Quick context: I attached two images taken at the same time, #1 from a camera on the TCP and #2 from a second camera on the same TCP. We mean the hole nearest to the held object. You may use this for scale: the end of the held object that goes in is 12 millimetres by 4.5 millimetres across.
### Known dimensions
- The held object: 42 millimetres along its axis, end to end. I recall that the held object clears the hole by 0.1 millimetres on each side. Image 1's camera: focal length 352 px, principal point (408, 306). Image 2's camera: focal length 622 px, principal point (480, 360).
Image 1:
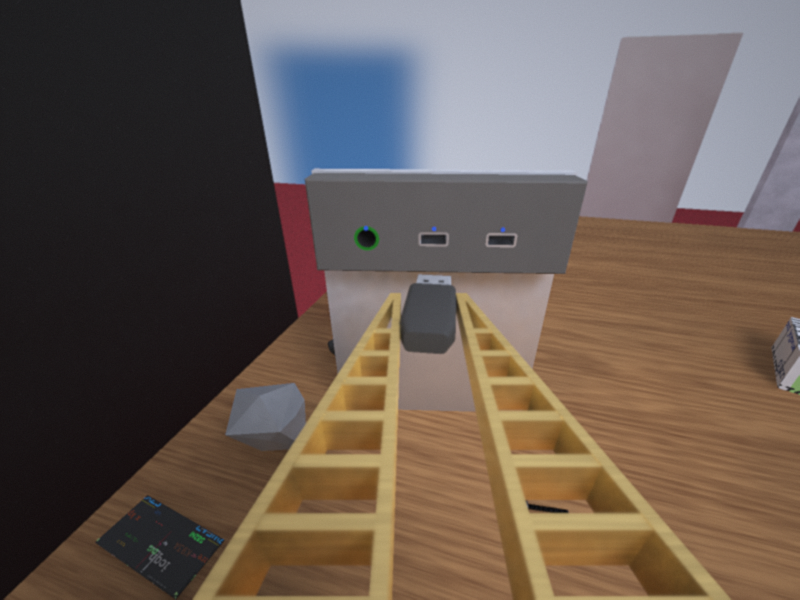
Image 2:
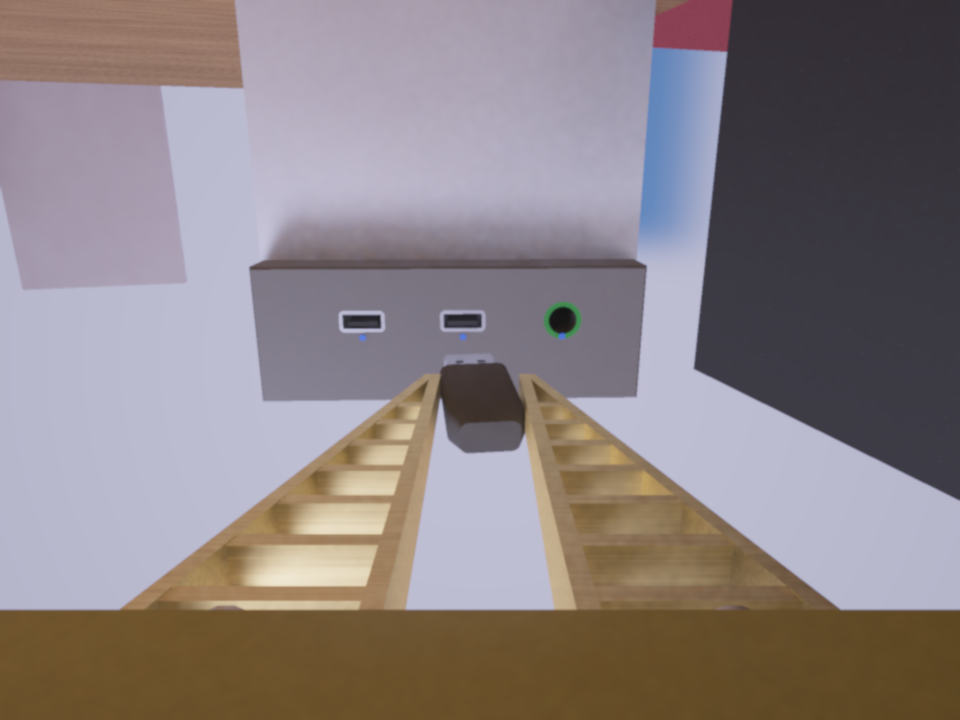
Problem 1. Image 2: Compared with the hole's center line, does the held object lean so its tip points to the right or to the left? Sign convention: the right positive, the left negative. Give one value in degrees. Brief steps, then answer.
Tip at (468, 362)
30 mm back along its center line: (482, 411)
If it were straight, that would be at (470, 405)
The difference has a component of 12.4 px to the right
At about 4.87 px/mm, that's 12.4 / 4.87 = 2.5 mm
Its back end leans asin(2.5 / 30) = 5° that way, so its tip points to the left
Final answer: -5
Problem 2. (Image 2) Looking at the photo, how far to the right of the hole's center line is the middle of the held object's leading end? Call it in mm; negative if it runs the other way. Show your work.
Tip at (468, 362), hole at (462, 321)
Gap along the axis ≈ 45.3 mm
Pushed straight in, it lands at (465, 321)
Its miss has a component of 3.1 px to the right
Scale that way ≈ 3.12 px/mm
Offset = 3.1 / 3.12 = 1.0 mm
Final answer: 1.0
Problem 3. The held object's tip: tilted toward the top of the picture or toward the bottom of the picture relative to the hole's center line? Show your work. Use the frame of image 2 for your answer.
Tip at (468, 362)
30 mm back along its center line: (482, 411)
If it were straight, that would be at (470, 405)
The difference has a component of 6.6 px toward the bottom of the picture
At about 4.55 px/mm, that's 6.6 / 4.55 = 1.5 mm
Its back end leans asin(1.5 / 30) = 3° that way, so its tip points toward the top of the picture
Final answer: Up
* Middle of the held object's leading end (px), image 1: (434, 280)
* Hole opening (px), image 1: (433, 239)
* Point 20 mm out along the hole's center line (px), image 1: (434, 255)
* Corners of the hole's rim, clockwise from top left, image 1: (420, 234), (446, 234), (446, 244), (420, 244)
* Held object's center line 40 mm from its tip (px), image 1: (426, 339)
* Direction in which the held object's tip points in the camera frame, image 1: [0.12, -0.45, 0.88]
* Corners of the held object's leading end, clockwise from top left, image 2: (444, 354), (491, 353), (491, 369), (444, 371)
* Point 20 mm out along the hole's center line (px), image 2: (463, 336)
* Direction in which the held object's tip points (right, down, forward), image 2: [-0.12, -0.33, 0.94]
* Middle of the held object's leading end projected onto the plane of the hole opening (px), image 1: (431, 239)
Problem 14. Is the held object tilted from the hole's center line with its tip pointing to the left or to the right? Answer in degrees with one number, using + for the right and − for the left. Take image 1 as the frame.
5
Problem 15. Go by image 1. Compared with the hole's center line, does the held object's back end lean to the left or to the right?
Left
